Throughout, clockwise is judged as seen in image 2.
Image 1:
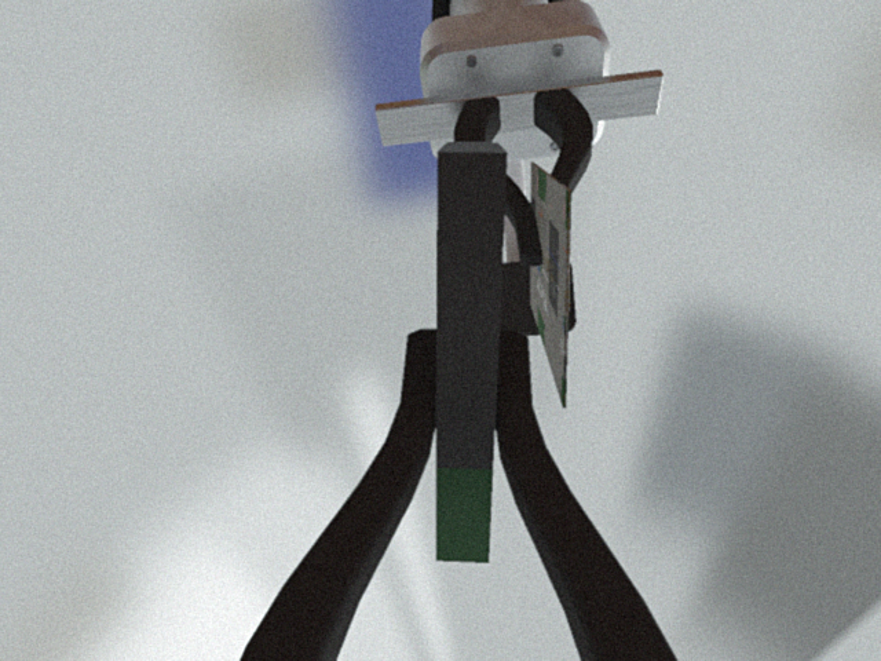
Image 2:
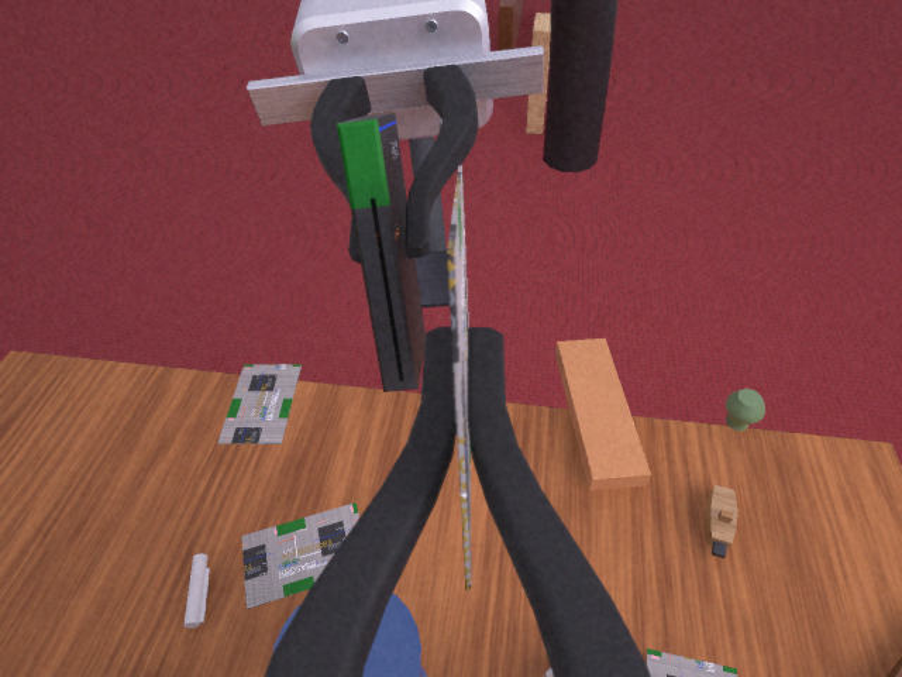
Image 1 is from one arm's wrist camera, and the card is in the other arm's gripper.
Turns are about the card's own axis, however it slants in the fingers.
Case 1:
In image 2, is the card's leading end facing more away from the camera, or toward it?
away

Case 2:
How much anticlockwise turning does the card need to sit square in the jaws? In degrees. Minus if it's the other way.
-3
